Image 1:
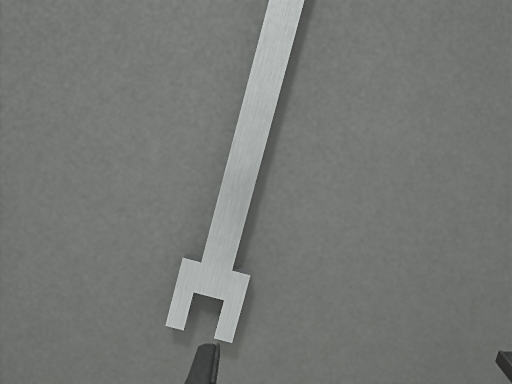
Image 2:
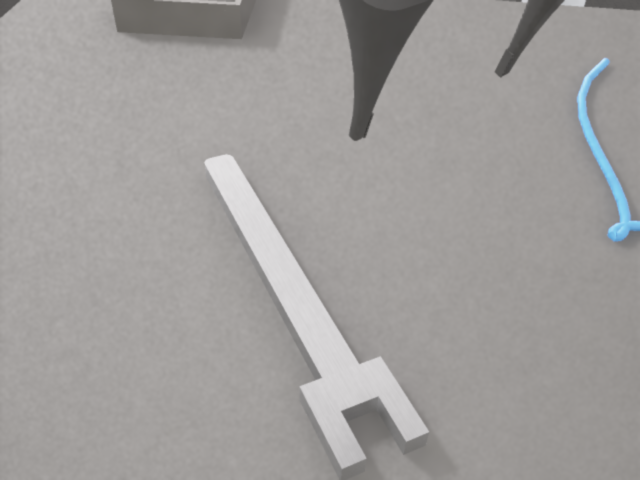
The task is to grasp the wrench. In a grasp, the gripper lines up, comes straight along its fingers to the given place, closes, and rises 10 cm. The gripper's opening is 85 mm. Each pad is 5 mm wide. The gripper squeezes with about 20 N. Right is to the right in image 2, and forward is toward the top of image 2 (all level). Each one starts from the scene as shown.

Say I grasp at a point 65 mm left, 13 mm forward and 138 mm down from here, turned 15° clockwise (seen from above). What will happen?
It's held firmly, and lifts cleanly.

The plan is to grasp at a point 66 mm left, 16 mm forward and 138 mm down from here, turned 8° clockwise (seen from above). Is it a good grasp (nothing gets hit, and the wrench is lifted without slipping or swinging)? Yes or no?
Yes

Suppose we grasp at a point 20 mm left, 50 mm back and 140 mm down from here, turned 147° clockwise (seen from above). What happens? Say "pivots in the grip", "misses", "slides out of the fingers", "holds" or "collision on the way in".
collision on the way in

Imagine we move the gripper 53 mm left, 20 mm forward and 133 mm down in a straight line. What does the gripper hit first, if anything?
Nothing

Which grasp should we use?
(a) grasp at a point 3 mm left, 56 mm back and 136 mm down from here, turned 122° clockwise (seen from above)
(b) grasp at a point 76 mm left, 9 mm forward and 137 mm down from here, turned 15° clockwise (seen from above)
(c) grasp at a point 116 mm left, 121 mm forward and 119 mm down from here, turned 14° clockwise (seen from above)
(b)
